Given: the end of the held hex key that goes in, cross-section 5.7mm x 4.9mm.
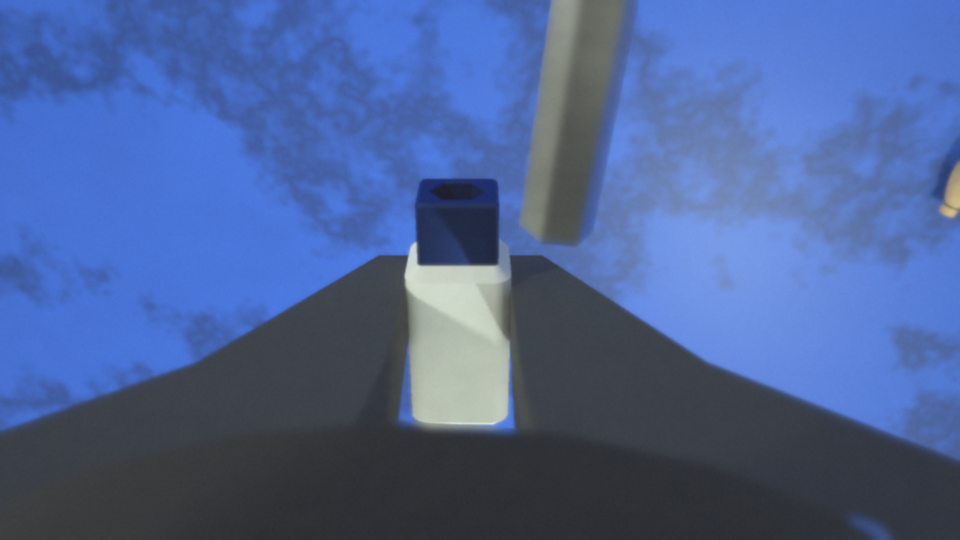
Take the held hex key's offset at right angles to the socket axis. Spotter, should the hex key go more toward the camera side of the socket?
No

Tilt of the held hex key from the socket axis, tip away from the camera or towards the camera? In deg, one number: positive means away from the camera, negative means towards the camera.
2

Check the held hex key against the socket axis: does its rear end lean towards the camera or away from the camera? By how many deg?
2° towards

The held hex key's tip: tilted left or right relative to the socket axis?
Left

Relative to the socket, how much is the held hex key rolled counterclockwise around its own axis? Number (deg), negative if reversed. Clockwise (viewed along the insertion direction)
1

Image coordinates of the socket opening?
[457, 190]

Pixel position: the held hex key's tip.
[555, 231]

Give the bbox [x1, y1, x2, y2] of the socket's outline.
[431, 181, 483, 199]

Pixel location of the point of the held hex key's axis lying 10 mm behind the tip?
[577, 104]

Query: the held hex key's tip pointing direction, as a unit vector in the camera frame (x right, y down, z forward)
[-0.10, 0.87, 0.48]

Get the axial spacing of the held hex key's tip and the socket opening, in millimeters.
8

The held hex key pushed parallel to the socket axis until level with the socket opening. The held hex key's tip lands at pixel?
[550, 324]
